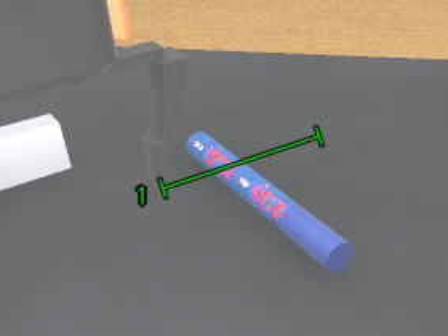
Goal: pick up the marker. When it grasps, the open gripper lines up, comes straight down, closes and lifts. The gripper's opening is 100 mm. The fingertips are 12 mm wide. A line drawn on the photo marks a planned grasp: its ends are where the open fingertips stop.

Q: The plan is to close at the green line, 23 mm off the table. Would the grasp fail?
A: Yes
